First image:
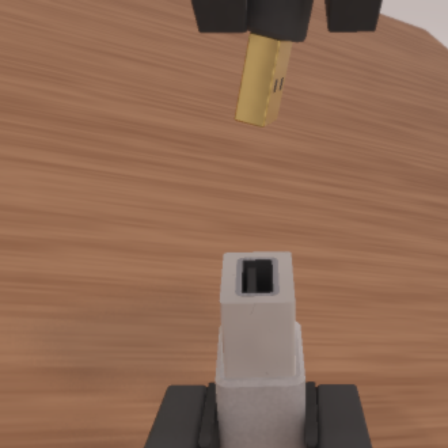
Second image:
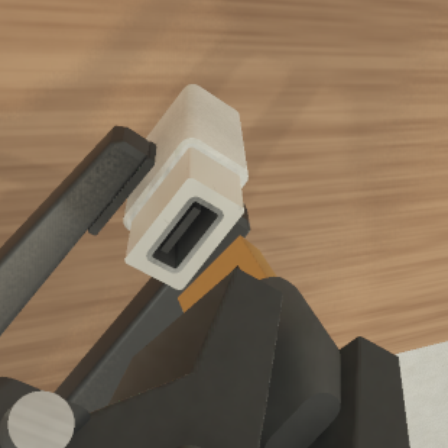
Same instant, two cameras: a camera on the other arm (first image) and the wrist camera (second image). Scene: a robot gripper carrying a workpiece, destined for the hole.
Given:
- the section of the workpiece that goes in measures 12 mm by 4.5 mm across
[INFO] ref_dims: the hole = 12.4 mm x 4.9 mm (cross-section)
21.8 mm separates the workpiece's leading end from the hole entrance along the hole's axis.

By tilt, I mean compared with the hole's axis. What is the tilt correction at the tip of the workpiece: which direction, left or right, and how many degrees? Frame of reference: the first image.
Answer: Right, 13°
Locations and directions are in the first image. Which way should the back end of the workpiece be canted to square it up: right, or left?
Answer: It should be canted left.
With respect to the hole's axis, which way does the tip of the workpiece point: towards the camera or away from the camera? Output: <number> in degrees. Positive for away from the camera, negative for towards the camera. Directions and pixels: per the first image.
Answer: -7
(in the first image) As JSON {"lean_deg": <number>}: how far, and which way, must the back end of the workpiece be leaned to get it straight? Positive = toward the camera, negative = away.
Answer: {"lean_deg": 7}
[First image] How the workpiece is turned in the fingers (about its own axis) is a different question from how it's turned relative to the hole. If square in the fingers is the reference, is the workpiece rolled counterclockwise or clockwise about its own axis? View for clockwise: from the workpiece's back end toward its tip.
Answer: clockwise
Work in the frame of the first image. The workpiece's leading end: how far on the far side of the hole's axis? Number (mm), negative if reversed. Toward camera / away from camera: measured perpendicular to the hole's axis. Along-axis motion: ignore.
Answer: +7.8
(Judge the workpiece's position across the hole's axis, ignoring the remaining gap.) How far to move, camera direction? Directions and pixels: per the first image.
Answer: 7.8 mm toward the camera.
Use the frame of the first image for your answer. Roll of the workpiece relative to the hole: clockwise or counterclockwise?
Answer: clockwise
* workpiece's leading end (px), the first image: (256, 120)
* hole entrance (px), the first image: (257, 276)
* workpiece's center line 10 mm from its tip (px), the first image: (269, 50)
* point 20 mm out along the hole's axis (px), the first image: (252, 148)
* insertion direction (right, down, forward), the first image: [0.00, 0.83, 0.56]
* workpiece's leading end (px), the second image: (218, 273)
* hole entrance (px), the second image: (185, 235)
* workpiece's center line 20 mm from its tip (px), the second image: (268, 365)
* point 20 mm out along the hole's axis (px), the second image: (182, 305)
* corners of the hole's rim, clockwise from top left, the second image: (194, 200), (219, 214), (175, 269), (150, 256)
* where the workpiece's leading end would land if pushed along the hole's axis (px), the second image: (215, 202)
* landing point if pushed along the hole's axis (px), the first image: (260, 255)
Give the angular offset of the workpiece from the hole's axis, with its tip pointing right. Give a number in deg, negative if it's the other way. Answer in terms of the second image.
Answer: -15
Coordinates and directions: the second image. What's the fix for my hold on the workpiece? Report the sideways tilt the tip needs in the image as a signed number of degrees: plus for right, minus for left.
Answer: 15°
